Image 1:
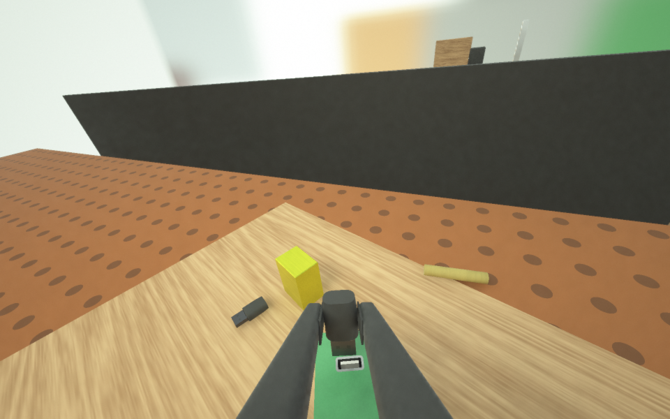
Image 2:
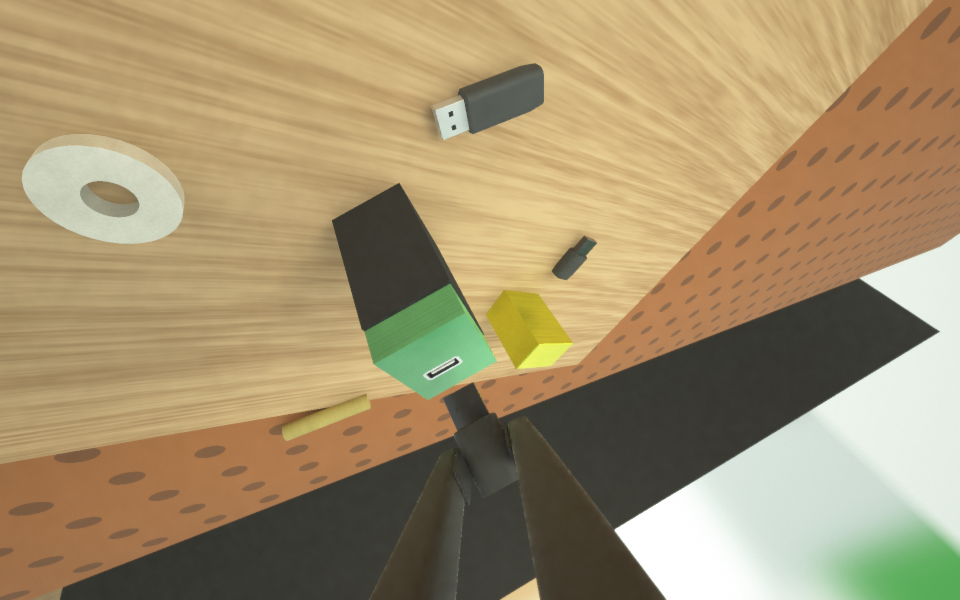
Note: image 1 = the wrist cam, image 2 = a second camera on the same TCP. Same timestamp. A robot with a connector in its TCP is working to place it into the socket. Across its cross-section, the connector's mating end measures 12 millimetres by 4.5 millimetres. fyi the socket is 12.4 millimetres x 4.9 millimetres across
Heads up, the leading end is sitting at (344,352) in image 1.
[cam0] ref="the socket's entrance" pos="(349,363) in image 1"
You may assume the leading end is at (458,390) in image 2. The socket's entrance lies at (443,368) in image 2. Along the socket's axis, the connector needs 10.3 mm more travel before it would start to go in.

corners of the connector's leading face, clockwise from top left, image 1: (332,348), (355,347), (356,355), (332,356)
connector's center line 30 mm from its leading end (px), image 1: (339,302)
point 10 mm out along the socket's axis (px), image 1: (348,353)
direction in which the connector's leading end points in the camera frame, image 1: [0.09, 0.95, 0.31]
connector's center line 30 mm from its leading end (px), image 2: (499,475)
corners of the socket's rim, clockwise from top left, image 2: (425,374), (455,357), (459,362), (431,378)
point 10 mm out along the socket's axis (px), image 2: (452,391)
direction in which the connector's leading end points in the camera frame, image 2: [-0.45, -0.82, 0.34]
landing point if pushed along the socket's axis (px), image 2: (448,366)
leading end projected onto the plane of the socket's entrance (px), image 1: (345,362)
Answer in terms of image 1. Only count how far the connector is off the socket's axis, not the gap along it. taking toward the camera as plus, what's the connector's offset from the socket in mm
-0.8 mm
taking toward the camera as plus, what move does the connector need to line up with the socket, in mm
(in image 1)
+0.8 mm
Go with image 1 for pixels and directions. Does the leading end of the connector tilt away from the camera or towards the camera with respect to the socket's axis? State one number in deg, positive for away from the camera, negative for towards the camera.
-15
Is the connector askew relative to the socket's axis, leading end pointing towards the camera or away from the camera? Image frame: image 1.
towards
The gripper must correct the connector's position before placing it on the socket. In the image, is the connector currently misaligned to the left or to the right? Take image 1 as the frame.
To the left
